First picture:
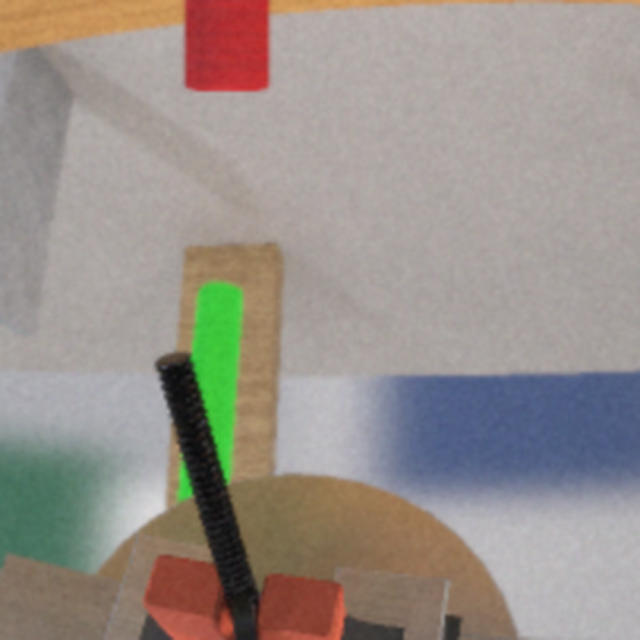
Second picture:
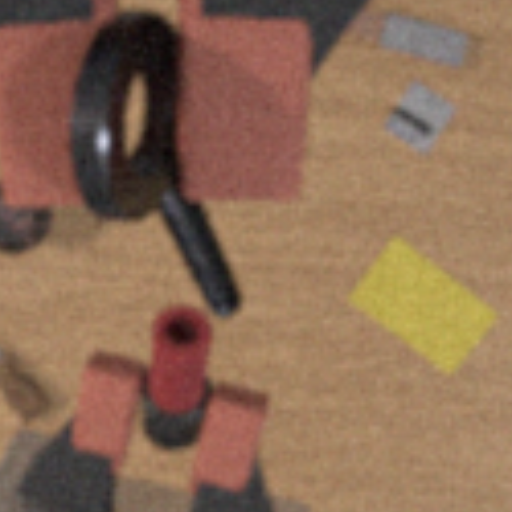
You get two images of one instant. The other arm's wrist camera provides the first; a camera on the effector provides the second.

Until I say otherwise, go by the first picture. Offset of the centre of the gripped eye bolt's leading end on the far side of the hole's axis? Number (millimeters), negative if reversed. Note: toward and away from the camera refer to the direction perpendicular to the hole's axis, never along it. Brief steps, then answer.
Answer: The first picture: tip at (172,357), hole at (226,89)
The second picture: tip at (225,302), hole at (182,330)
Let g be the gap along the axis, d the offset away from the first picture's camera, and s the offset to the right in the first picture
s ≈ -5.7 mm
In the first picture it looks 26.0 mm out along the axis: 1.0 g - 0.05 d = 26.0
In the second picture it looks 3.5 mm out along the axis: 0.4 g + 0.89 d + 0.19 s = 3.5
Solving: g = 25.7 mm, d = -6.4 mm
Answer: -6.4
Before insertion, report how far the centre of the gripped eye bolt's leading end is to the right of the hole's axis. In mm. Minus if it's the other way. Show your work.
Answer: Tip at (172,357), hole at (226,89)
Gap along the axis ≈ 25.7 mm
Pushed straight in, it lands at (166,93)
Its miss has a component of 60.0 px to the left
Scale that way ≈ 10.6 px/mm
Offset = 60.0 / 10.6 = 5.7 mm
Answer: -5.7
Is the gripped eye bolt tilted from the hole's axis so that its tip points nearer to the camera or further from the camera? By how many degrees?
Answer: Further, 6°
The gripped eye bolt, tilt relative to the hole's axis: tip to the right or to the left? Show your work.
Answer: Tip at (172,357)
30 mm back along its center line: (242,597)
If it were straight, that would be at (181,586)
The difference has a component of 60.0 px to the right
At about 8.58 px/mm, that's 60.0 / 8.58 = 7.0 mm
Its back end leans asin(7.0 / 30) = 13° that way, so its tip points to the left
Answer: Left
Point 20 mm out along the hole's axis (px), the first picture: (226,281)
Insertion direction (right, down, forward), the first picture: [0.00, -0.95, -0.32]
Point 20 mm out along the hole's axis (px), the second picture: (189,261)
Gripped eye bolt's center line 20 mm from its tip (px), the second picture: (184,215)
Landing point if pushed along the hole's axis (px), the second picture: (209,385)
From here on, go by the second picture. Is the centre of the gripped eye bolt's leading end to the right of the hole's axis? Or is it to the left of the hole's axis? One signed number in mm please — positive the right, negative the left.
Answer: +4.5
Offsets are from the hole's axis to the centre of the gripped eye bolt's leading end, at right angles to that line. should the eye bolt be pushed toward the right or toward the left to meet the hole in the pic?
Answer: toward the left
